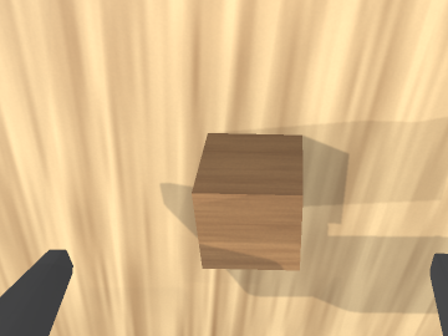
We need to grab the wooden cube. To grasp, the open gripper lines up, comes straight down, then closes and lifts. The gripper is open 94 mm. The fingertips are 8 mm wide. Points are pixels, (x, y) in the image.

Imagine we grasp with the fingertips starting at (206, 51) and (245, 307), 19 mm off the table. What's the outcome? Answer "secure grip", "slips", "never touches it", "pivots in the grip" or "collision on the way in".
secure grip
